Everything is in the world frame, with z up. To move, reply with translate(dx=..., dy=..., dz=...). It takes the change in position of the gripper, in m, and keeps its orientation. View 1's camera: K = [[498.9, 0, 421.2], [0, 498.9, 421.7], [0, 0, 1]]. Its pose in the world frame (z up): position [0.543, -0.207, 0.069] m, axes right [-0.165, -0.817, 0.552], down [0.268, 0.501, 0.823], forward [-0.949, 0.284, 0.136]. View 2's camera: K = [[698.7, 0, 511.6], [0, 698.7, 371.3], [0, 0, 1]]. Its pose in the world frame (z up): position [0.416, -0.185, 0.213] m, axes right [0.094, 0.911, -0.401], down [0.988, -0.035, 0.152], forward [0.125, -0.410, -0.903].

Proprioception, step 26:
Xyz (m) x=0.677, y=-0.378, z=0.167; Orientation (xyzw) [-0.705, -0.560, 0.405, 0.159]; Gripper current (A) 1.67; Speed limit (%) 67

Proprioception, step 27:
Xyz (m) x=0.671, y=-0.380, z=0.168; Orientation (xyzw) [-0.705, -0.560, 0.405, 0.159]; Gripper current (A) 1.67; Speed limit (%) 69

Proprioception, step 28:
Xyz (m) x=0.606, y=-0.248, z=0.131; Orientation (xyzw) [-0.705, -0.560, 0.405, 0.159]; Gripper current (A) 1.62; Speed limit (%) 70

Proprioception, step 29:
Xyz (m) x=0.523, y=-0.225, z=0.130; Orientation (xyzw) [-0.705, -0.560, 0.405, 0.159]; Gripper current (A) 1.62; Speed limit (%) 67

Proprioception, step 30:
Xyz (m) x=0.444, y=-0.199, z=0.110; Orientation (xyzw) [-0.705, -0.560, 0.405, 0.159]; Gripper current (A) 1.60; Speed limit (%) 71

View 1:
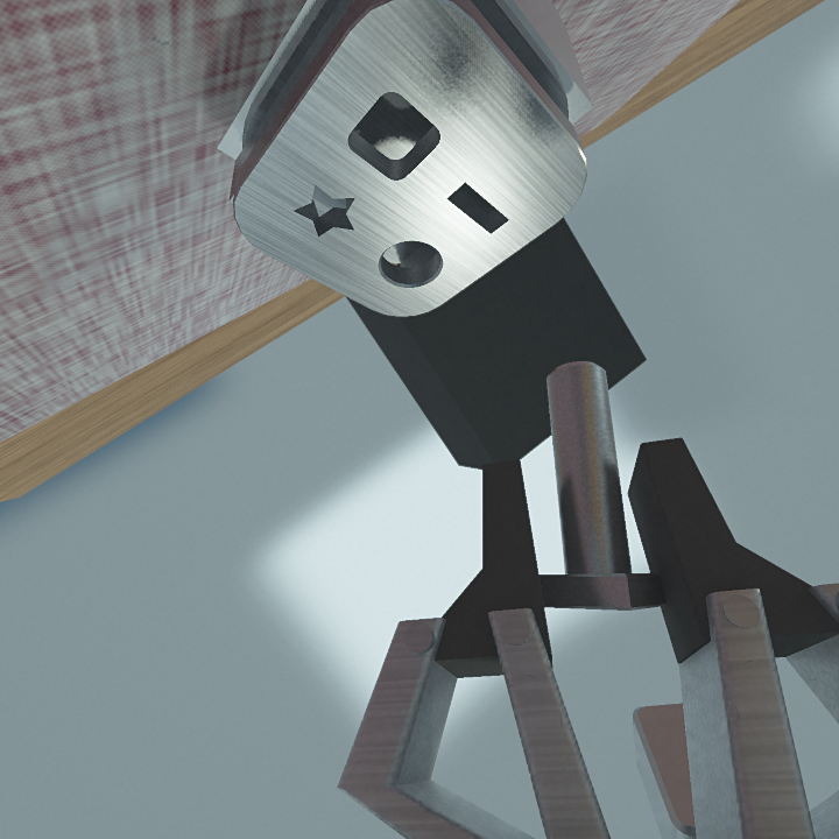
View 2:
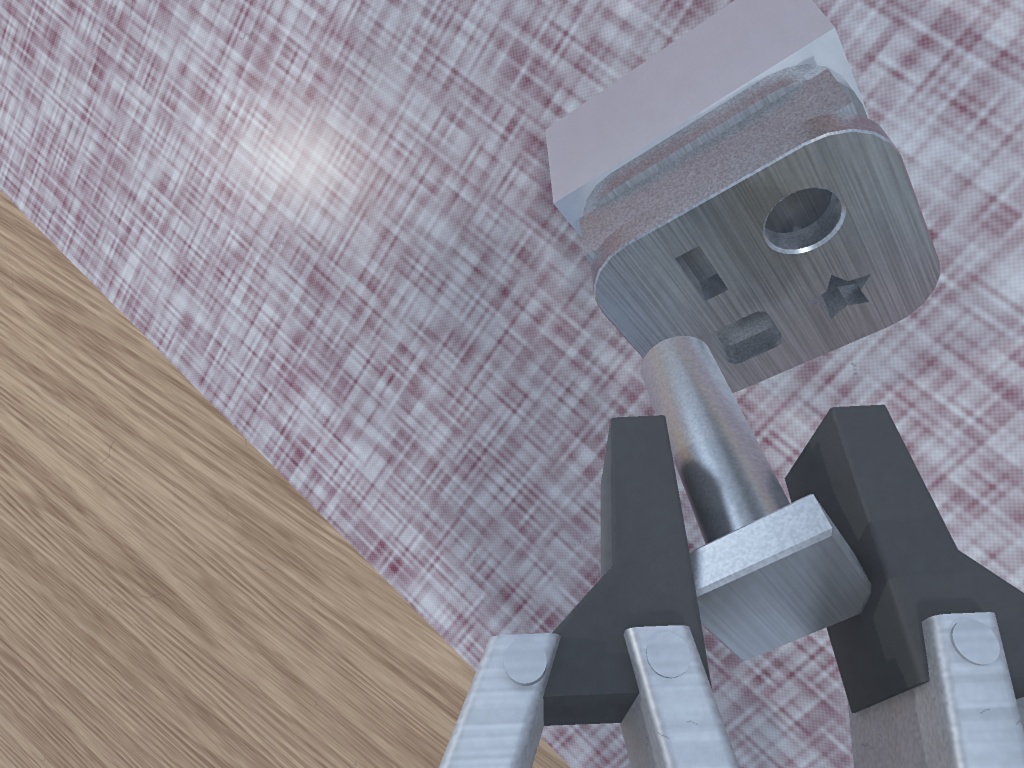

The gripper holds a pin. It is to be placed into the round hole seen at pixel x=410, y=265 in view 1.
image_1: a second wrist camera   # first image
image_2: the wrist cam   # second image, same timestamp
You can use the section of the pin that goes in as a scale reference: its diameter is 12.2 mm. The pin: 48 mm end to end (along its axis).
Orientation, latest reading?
[-0.705, -0.560, 0.405, 0.159]

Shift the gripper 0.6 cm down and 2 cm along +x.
translate(dx=0.020, dy=0.000, dz=-0.006)

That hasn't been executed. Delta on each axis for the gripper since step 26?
x=-0.233, y=0.179, z=-0.057
